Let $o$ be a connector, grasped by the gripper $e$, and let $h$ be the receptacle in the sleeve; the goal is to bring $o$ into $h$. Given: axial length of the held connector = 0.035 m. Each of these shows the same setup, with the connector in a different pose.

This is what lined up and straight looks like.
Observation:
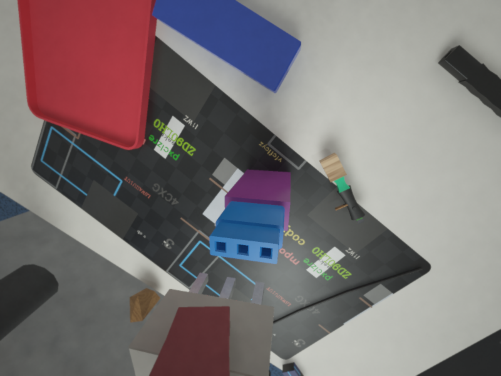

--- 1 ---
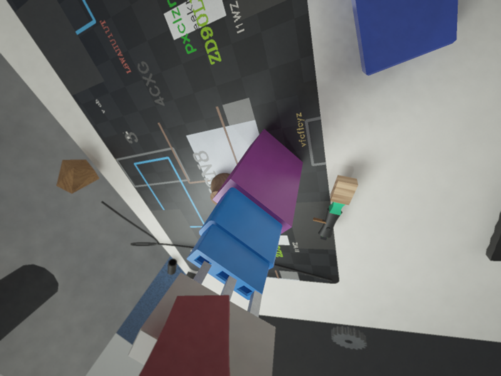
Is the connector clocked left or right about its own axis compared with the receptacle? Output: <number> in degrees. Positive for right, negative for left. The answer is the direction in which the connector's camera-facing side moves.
-12.0
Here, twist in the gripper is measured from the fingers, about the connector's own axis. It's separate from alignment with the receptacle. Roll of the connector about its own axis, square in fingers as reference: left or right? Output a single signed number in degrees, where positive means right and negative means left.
27.2
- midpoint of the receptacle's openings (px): (224, 276)
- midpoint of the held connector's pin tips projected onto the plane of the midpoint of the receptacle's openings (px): (233, 273)
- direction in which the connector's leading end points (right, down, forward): [0.18, -0.32, 0.93]

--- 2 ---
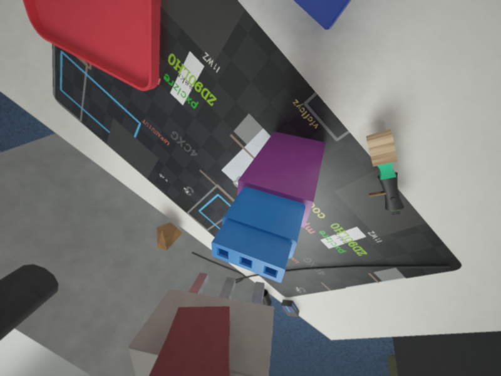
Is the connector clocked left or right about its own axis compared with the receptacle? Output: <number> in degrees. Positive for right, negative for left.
-8.1
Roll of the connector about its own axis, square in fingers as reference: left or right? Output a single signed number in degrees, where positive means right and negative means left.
0.0
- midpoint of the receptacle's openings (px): (245, 262)
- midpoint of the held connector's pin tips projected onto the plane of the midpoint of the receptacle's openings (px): (242, 257)
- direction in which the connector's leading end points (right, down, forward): [0.18, -0.32, 0.93]

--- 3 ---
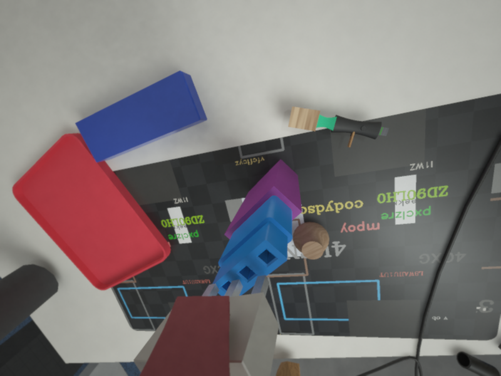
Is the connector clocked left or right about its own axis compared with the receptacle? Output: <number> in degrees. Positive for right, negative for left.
23.8
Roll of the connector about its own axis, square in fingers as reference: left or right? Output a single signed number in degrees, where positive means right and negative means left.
-25.9
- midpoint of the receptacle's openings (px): (246, 274)
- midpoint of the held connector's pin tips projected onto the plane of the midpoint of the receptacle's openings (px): (238, 280)
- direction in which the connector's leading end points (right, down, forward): [0.29, -0.30, 0.91]
